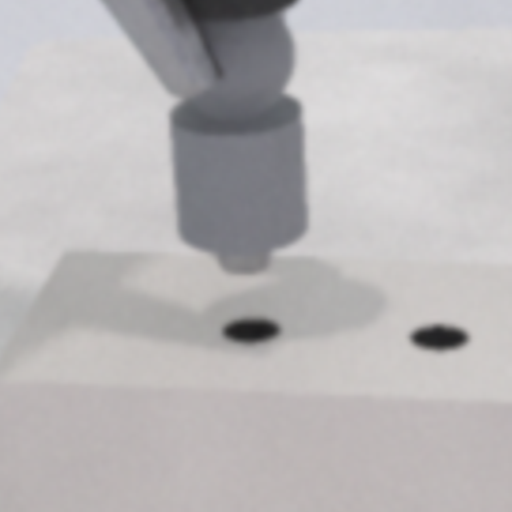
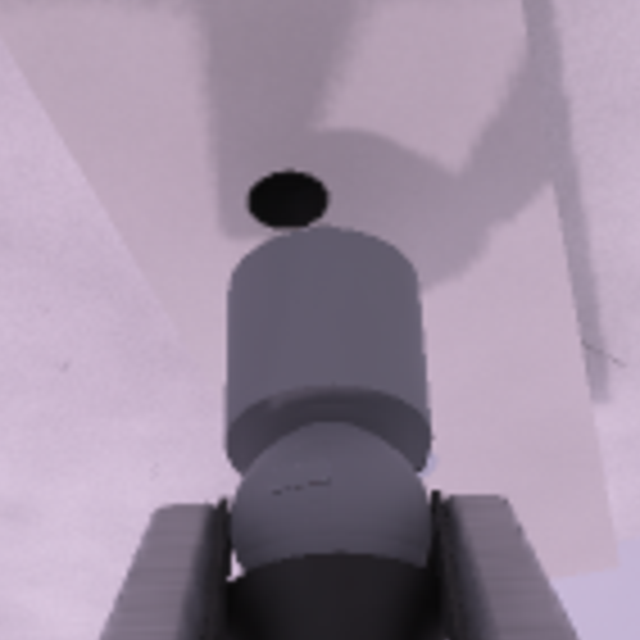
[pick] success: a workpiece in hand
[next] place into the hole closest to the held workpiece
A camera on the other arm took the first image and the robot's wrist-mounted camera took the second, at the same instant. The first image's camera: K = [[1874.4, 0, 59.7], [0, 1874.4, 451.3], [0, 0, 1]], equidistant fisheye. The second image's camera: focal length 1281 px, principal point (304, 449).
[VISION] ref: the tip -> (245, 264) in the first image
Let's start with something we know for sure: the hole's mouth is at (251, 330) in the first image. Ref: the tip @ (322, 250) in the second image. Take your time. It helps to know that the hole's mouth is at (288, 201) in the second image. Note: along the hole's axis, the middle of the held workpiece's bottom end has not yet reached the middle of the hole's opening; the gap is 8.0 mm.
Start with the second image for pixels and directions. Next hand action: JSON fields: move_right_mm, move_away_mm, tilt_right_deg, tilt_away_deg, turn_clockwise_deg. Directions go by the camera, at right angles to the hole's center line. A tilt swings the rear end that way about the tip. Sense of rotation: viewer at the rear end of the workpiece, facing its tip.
{"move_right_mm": -2.9, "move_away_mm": 1.7, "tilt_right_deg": 2, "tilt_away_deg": 0, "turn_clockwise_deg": 0}

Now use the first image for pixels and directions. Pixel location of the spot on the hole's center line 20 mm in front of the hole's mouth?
(244, 187)

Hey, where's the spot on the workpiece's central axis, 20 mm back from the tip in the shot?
(236, 120)

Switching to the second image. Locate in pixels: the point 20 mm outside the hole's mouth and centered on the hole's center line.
(297, 369)

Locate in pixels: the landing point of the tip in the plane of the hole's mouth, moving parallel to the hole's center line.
(317, 186)

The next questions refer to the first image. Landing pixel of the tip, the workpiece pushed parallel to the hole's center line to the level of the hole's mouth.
(247, 319)
